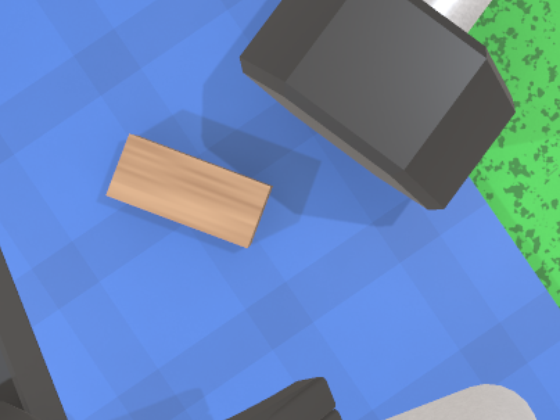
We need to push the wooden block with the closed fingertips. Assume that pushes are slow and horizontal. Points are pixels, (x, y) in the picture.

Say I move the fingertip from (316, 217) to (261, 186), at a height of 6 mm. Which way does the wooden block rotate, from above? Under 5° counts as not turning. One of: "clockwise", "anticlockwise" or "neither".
anticlockwise
